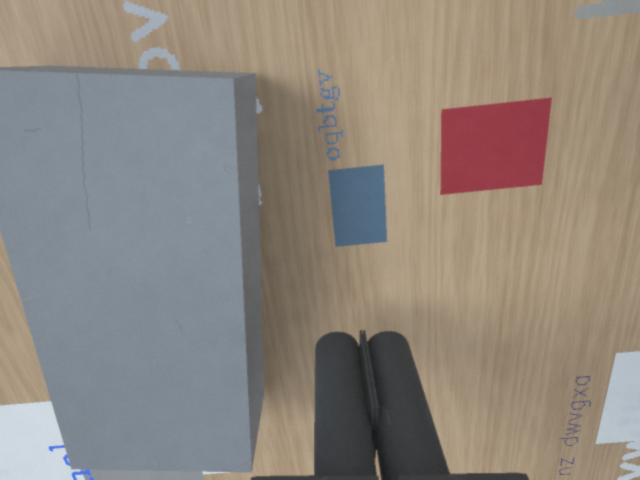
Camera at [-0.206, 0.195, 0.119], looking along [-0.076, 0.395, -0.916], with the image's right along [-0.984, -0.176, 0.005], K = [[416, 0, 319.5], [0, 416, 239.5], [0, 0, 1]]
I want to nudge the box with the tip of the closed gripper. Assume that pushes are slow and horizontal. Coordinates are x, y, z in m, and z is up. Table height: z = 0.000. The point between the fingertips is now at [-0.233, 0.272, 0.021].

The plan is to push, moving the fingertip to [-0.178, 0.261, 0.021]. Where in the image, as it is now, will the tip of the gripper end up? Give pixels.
[175, 297]

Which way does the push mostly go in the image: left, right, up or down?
left

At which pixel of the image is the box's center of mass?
[157, 283]

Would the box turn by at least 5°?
No

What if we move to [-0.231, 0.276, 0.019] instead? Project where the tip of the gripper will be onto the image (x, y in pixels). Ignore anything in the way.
[350, 362]

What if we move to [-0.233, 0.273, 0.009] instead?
[357, 334]

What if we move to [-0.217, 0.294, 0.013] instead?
[298, 386]
